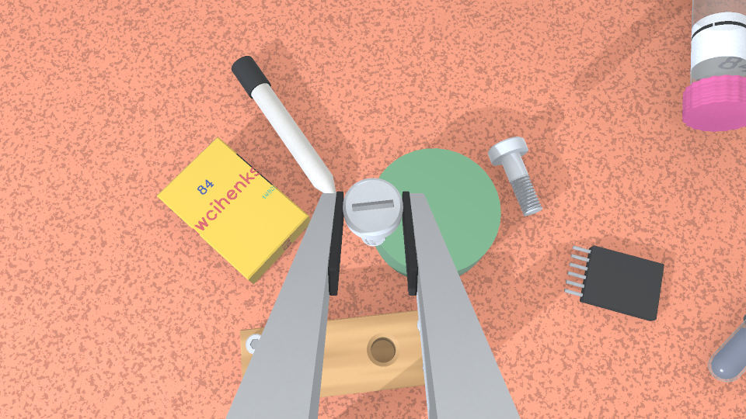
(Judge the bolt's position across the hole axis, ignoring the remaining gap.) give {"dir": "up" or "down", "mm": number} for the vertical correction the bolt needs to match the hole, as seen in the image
{"dir": "down", "mm": 32}

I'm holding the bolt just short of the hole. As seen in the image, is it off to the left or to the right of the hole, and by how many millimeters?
To the left, 3 mm
